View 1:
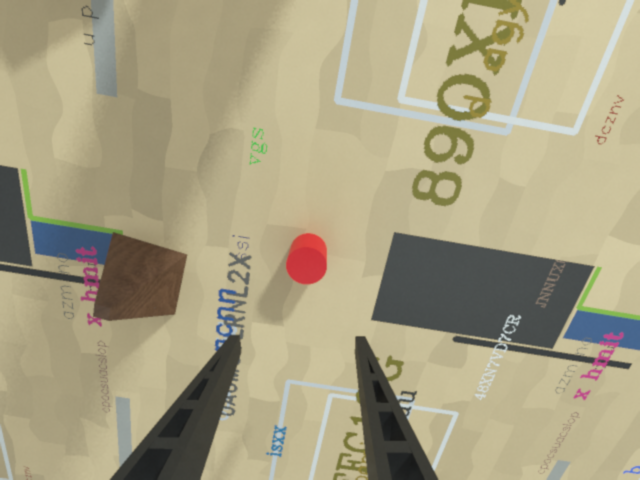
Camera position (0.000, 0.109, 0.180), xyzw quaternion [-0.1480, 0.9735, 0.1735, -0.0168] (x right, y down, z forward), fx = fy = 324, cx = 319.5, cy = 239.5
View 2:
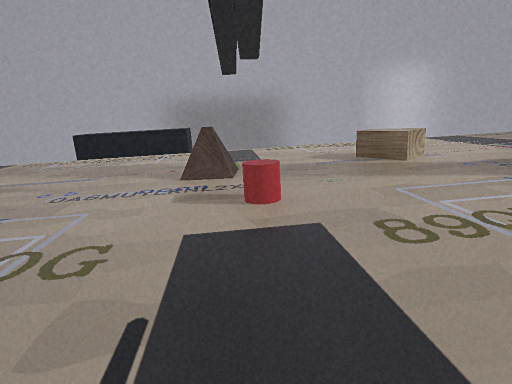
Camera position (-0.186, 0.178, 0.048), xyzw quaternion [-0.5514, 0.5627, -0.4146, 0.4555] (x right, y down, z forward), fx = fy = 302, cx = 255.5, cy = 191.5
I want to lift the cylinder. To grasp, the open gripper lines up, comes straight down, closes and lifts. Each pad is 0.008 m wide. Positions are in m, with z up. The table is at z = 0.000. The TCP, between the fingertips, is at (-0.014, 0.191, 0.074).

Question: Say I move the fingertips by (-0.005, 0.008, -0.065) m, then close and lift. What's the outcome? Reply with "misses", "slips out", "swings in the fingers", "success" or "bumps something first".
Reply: misses

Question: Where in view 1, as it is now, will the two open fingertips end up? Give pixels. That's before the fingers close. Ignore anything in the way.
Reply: (274, 285) and (350, 285)

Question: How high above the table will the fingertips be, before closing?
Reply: 0.009 m

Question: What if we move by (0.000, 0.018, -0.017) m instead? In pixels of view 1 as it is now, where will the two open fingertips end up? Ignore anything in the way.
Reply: (241, 351) and (338, 352)

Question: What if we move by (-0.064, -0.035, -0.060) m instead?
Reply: (395, 252) and (478, 252)

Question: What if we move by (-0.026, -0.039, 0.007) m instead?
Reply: (334, 284) and (466, 285)

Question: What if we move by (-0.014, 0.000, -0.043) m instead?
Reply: (287, 297) and (373, 298)

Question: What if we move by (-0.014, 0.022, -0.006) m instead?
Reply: (265, 380) and (367, 381)

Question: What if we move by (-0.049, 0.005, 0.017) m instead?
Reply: (358, 419) and (482, 421)
